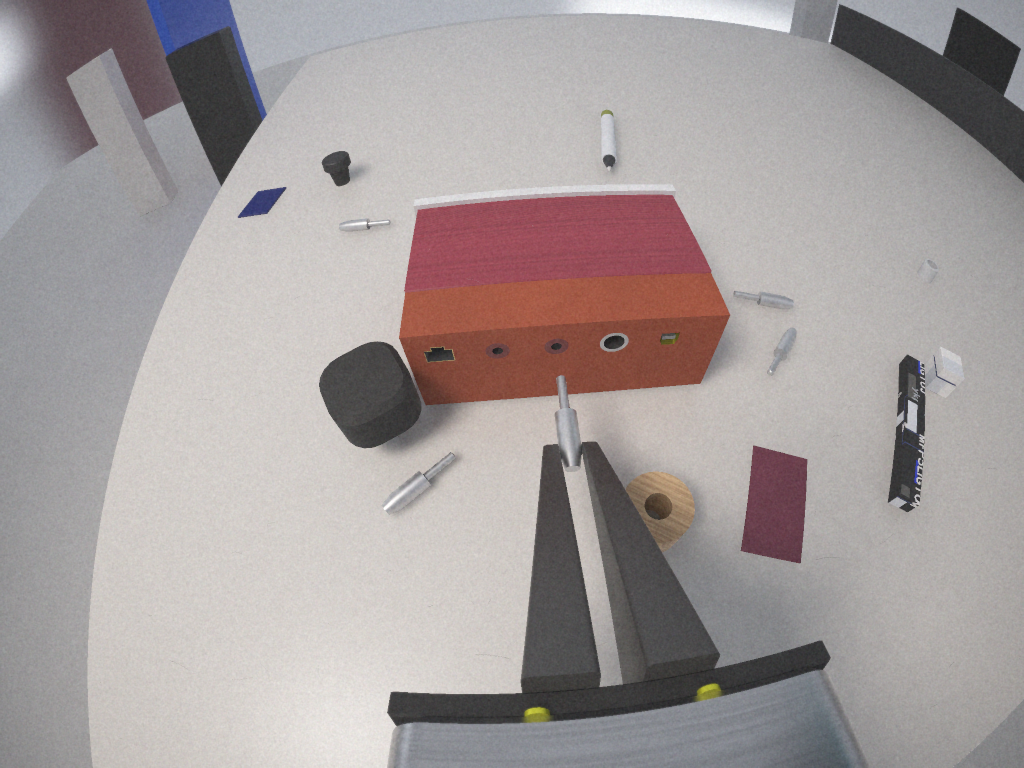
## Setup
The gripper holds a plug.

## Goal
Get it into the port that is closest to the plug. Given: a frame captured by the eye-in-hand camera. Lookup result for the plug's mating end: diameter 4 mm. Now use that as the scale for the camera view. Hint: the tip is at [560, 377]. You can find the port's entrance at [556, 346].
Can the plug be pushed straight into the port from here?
Yes. It's lined up and straight, so guide it straight in.
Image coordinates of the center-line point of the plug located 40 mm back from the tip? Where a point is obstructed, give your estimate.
[571, 463]
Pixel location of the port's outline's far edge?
[556, 349]
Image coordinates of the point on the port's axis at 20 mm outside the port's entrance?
[561, 383]
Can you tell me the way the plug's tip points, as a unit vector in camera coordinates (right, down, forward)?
[-0.06, -0.82, 0.57]
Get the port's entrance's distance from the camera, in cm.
20.7 cm
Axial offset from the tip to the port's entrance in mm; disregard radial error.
17.0 mm
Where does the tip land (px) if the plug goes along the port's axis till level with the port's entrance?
[556, 345]
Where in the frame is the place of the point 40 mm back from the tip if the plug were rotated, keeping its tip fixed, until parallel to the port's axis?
[571, 463]
